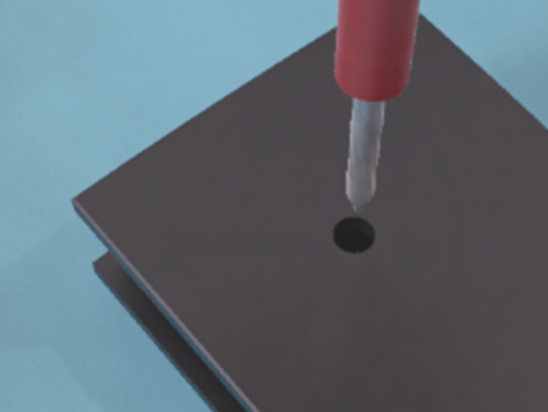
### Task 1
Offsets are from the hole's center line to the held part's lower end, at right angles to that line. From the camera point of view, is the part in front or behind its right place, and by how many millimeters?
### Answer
In front, 1.1 mm

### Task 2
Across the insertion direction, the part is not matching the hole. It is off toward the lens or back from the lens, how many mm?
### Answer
Toward the lens, 1.1 mm.

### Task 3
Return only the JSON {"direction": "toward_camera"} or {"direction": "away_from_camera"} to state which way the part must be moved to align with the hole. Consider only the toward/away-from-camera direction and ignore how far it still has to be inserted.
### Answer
{"direction": "away_from_camera"}
